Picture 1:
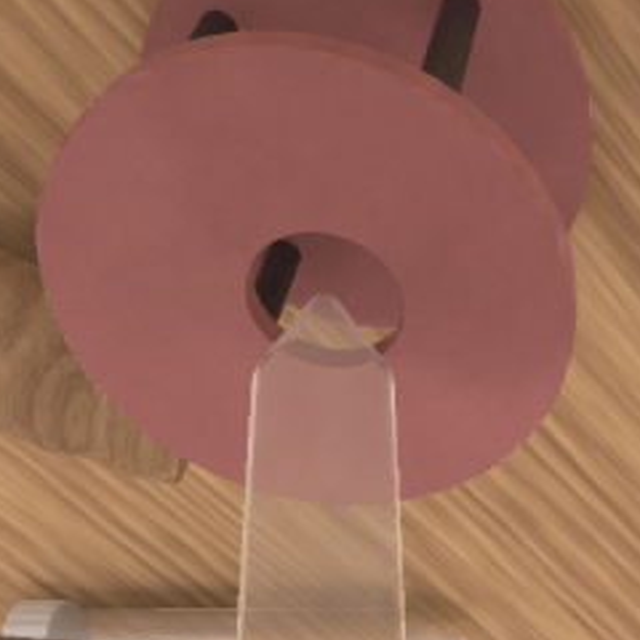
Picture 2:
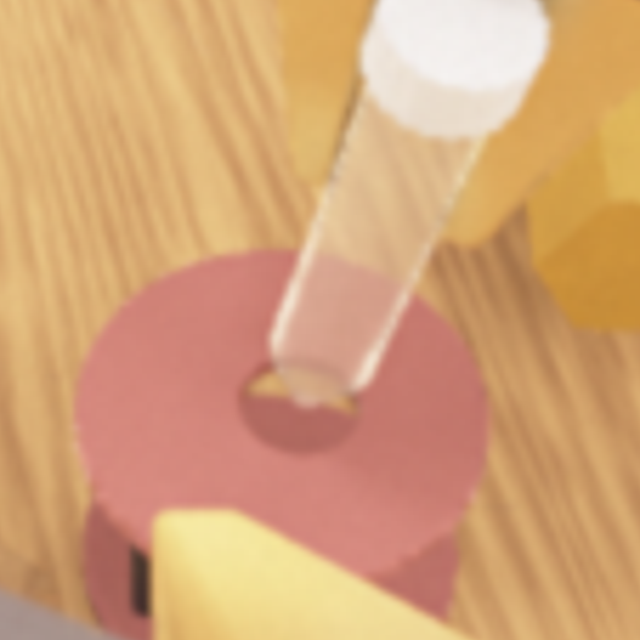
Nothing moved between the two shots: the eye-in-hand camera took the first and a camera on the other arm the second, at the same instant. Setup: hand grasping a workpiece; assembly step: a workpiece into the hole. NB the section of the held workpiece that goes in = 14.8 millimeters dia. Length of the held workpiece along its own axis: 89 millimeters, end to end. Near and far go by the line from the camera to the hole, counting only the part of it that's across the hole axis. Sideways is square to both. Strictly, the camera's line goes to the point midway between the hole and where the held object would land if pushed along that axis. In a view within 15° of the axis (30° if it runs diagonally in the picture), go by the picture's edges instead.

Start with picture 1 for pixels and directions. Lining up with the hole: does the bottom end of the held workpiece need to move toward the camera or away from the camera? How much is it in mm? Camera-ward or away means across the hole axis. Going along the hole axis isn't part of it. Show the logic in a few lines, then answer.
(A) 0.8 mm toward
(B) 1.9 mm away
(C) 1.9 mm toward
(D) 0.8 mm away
Picture 1: leading end at (324, 307), hole at (324, 303)
Picture 2: leading end at (304, 394), hole at (299, 404)
Let g be the gap along the axis, d the offset away from picture 1's camera, and s the offset to the right in picture 1
s ≈ 0.1 mm
In picture 1 it looks 0.5 mm out along the axis: 0.6 g + 0.8 d = 0.5
In picture 2 it looks 1.5 mm out along the axis: 0.58 g - 0.64 d - 0.5 s = 1.5
Solving: g = 1.8 mm, d = -0.8 mm
Answer: D

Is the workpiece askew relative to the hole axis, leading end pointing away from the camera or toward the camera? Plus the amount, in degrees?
1° toward

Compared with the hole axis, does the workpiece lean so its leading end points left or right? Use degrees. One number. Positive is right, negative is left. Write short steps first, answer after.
Leading end at (324, 307)
30 mm back along its center line: (322, 508)
If it were straight, that would be at (264, 491)
The difference has a component of 61.4 px right
At about 10.57 px/mm, that's 61.4 / 10.57 = 5.8 mm
Its back end leans asin(5.8 / 30) = 11° that way, so its leading end points left
Answer: -11

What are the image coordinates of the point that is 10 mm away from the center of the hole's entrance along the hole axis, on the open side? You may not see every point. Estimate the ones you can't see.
(307, 357)

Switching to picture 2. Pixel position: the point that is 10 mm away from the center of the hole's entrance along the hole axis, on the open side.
(303, 363)

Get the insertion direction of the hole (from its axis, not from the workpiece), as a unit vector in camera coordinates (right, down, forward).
[0.03, 0.61, 0.79]

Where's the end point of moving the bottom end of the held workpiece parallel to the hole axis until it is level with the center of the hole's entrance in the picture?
(303, 401)

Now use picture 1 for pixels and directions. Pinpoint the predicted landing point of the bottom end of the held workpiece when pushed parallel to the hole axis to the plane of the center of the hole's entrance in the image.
(327, 298)
